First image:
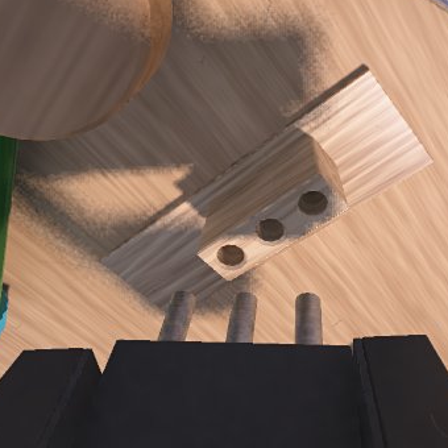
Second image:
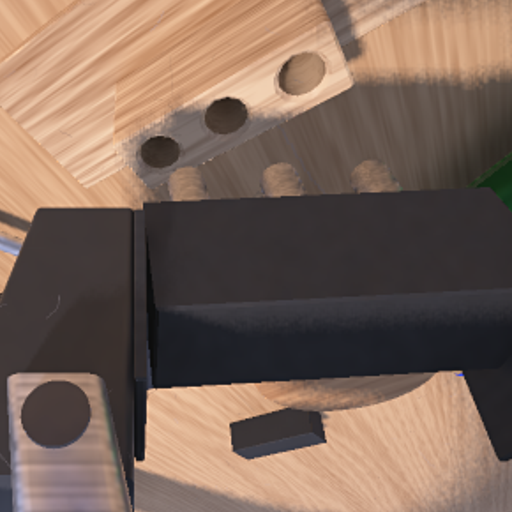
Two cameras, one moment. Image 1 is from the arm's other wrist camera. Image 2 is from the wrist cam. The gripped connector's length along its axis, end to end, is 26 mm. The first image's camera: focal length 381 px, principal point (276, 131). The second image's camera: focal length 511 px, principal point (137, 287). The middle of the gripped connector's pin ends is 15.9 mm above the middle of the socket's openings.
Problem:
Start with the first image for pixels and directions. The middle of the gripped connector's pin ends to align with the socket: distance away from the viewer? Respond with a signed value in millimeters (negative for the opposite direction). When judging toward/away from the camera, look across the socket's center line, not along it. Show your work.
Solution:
The first image: leading end at (245, 299), socket at (270, 232)
The second image: leading end at (277, 178), socket at (226, 119)
Let g be the gap along the axis, d the offset away from the first image's camera, and s the offset to the right in the first image
s ≈ -4.4 mm
In the first image it looks 12.4 mm out along the axis: 0.65 g + 0.76 d + 0.03 s = 12.4
In the second image it looks 8.6 mm out along the axis: 0.59 g - 0.74 d - 0.31 s = 8.6
Solving: g = 15.9 mm, d = 2.9 mm
=> -2.9
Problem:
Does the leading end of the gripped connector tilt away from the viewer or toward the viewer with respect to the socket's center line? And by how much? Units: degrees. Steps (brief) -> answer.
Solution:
If it were straight, the gripped connector would be seen about 49° from end-on
It's seen about 56° from end-on
Its tail end leans 56 - 49 = 7° away from the viewer, so its leading end points toward the viewer
=> 7 deg toward
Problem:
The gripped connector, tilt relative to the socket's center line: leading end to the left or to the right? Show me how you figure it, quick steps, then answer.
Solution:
Leading end at (245, 299)
20 mm back along its center line: (227, 422)
If it were straight, that would be at (235, 414)
The difference has a component of 7.7 px to the left
At about 6.9 px/mm, that's 7.7 / 6.9 = 1.1 mm
Its tail end leans asin(1.1 / 20) = 3° that way, so its leading end points to the right
=> Right
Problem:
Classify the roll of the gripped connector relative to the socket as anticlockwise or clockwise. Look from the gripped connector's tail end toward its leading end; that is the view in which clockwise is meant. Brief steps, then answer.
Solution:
Across its leading end, its midline runs from (173, 298) to (319, 300)
Matched to the socket, that would run from (193, 323) to (304, 272)
So it's rolled about 35° clockwise
=> Clockwise
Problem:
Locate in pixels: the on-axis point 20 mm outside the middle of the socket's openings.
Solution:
(268, 307)
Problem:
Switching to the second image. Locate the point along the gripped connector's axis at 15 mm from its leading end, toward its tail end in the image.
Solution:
(311, 258)
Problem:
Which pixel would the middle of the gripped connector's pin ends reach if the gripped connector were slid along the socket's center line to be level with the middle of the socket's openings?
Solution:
(260, 105)
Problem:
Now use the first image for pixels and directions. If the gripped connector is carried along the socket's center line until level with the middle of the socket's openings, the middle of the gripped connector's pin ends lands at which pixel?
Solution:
(250, 241)
